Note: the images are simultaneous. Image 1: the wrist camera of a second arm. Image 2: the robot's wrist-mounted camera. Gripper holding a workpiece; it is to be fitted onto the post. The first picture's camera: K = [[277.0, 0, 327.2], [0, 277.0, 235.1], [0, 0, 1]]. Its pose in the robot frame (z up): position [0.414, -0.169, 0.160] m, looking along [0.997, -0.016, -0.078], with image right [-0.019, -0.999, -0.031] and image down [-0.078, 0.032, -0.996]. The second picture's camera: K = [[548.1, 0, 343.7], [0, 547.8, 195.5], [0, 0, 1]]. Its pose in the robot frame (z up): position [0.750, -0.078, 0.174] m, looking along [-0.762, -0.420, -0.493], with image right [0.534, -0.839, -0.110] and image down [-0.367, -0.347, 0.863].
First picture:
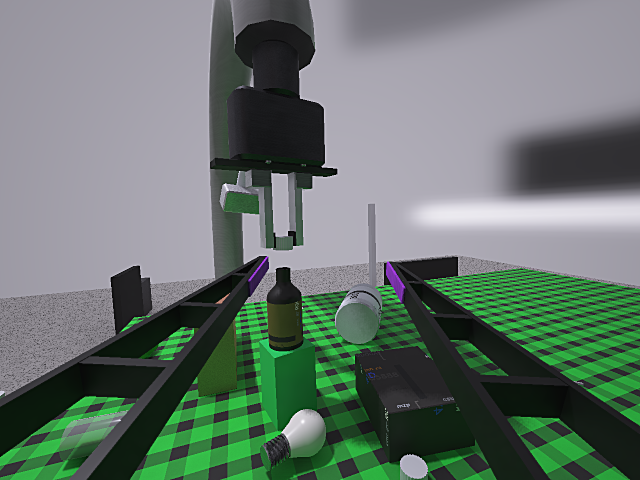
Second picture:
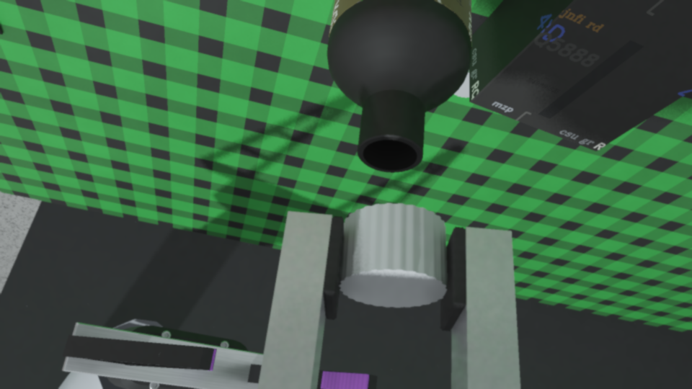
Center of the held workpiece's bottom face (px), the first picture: (282, 249)
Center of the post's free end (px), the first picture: (283, 268)
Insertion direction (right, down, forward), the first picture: [0.03, 1.00, 0.08]
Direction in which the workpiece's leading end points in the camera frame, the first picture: [0.00, 1.00, 0.05]
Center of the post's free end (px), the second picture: (389, 155)
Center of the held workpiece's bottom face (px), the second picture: (394, 227)
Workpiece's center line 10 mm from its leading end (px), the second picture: (393, 278)
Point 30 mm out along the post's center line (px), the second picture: (378, 294)
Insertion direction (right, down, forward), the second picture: [0.11, -0.86, 0.49]
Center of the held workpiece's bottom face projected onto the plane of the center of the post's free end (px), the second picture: (399, 149)
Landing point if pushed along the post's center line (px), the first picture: (283, 267)
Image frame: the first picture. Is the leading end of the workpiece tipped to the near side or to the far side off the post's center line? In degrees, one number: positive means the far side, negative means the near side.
-1.1
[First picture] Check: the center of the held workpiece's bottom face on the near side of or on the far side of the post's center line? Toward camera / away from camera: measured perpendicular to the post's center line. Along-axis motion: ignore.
Far side
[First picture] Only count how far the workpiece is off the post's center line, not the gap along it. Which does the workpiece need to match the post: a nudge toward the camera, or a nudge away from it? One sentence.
It needs a nudge toward the camera.
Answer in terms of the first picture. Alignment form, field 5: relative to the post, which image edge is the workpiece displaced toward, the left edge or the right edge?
Right edge
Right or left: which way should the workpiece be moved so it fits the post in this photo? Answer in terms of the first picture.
left
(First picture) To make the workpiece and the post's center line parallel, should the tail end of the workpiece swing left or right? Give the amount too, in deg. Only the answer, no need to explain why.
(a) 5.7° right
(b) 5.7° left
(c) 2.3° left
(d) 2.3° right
c
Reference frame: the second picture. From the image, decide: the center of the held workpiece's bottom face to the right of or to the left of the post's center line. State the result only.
Right
